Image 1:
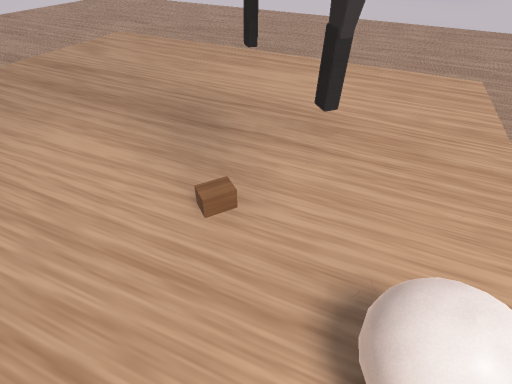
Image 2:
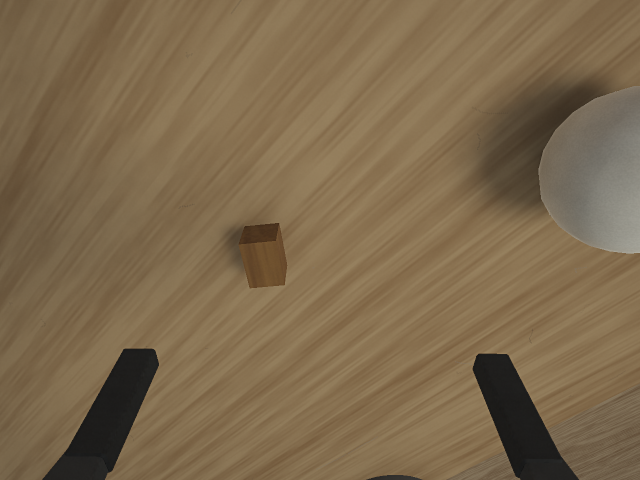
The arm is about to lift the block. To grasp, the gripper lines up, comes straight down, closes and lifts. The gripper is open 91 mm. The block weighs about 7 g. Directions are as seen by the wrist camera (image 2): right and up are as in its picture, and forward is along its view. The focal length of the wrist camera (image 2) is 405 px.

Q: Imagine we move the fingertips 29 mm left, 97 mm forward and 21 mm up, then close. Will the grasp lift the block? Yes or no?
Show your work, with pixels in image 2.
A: Open fingertips: [176, 263] and [349, 265]
Their height above the table: 25 mm
Way in: clear.
Between the pads: nothing. They close 5 mm short of it.
Answer: No

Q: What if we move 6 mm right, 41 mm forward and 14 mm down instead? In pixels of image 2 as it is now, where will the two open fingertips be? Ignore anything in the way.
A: [214, 361] and [449, 365]

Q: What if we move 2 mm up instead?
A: [158, 347] and [473, 352]
